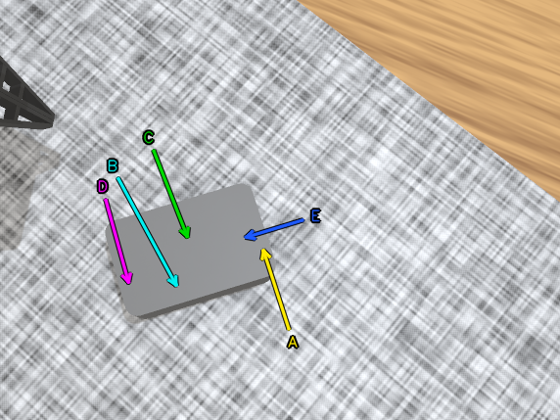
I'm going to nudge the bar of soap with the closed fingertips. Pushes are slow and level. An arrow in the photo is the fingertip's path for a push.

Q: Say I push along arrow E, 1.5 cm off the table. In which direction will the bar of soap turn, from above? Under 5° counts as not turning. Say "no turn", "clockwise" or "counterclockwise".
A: no turn

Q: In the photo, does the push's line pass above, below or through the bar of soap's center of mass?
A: Through it

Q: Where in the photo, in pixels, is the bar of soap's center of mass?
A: [191, 252]

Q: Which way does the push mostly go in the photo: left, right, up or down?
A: left
